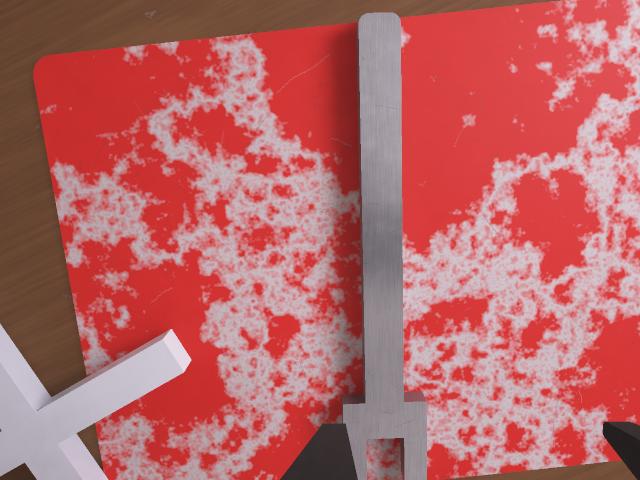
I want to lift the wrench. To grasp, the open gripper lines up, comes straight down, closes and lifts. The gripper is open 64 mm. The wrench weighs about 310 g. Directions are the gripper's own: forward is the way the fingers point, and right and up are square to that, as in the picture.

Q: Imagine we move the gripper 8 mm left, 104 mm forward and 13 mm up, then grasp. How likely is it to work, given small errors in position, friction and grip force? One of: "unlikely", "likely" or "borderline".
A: likely
